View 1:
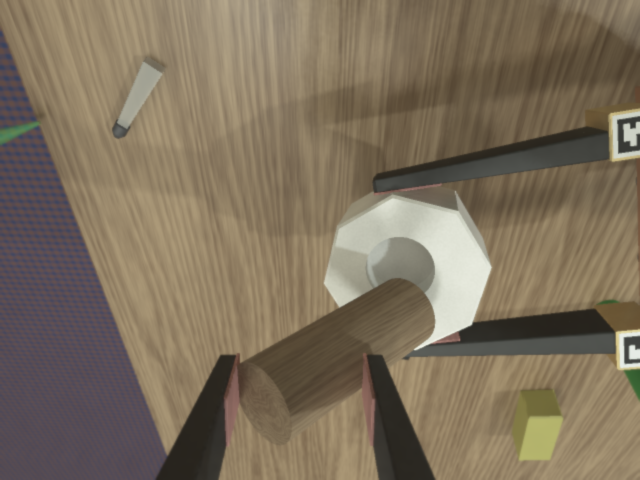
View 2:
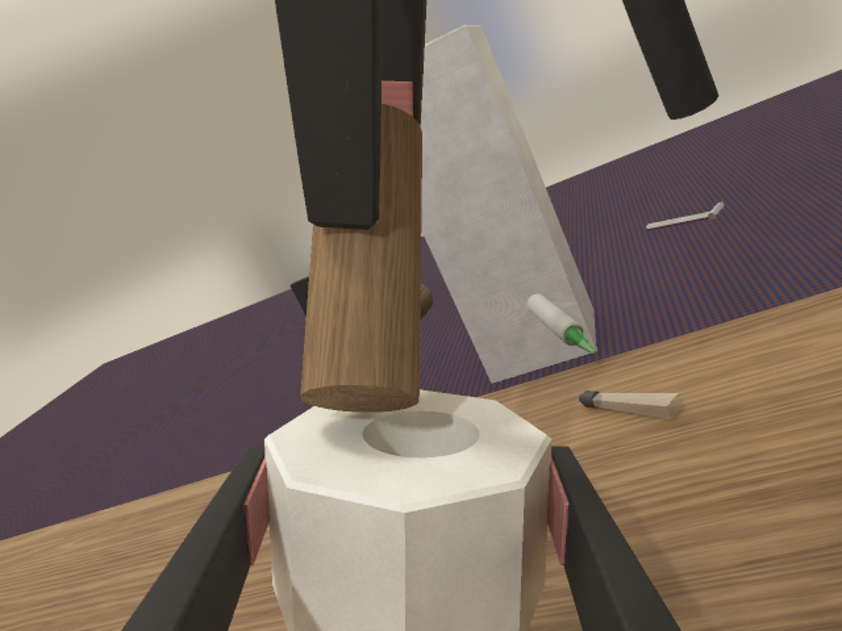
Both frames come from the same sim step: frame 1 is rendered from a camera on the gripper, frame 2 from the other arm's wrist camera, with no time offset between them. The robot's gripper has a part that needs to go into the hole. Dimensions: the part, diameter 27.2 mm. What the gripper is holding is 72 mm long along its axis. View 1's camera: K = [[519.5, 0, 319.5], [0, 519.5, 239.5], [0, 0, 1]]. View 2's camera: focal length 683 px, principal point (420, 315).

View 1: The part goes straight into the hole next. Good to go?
No. Swing the part's rear end 32 deg to the right and 9 deg nearer to the camera, pivoting on its tip. Shift the part 4.5 mm to the left and 13.3 mm nearer to the camera. Then slide it straight in.
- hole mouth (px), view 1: (399, 269)
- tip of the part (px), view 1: (405, 310)
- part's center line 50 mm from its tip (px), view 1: (314, 369)
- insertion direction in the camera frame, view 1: [0.21, -0.30, 0.93]
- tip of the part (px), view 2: (360, 399)
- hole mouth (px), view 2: (421, 432)
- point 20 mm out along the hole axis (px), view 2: (421, 350)
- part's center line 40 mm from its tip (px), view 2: (366, 243)
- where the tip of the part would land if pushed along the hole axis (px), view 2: (360, 433)
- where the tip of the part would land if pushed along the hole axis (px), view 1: (406, 302)
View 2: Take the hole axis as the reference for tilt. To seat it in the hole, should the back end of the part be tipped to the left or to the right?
left
